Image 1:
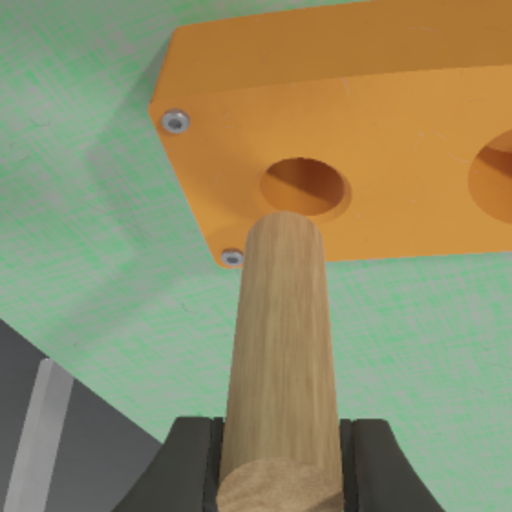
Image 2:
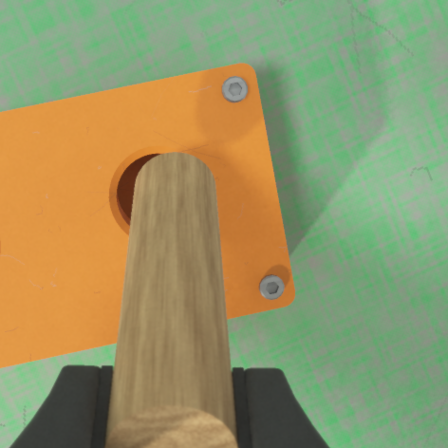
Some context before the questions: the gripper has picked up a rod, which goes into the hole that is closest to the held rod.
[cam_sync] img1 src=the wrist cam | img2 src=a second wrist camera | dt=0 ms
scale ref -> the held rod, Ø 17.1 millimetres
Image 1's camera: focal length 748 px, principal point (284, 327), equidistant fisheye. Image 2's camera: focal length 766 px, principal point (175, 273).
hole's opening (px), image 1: (301, 193)
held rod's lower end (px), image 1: (284, 247)
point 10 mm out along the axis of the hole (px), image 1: (298, 226)
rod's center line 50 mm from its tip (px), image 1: (282, 389)
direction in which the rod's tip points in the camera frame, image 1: [0.01, -0.54, 0.84]
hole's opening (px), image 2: (158, 196)
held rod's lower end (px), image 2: (175, 189)
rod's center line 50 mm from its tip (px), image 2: (173, 334)
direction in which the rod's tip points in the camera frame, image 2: [0.01, -0.54, 0.84]
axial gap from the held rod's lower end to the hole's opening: 14.3 mm
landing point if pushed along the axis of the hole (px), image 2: (171, 186)
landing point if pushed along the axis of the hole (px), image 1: (289, 199)
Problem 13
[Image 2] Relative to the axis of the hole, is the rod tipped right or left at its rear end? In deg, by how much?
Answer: left, 4°
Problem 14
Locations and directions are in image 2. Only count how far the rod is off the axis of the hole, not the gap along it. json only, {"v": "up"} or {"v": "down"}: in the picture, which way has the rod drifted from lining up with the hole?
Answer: {"v": "up"}
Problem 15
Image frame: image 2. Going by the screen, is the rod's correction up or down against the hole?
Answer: The correction is down on the screen.
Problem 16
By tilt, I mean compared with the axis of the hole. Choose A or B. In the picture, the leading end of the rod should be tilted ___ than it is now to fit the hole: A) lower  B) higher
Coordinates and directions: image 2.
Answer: A
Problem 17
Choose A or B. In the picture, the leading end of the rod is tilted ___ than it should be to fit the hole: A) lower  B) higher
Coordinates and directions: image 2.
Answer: B
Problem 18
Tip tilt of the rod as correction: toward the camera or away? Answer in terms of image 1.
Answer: As correction, the tip should be tilted 24° toward the camera.
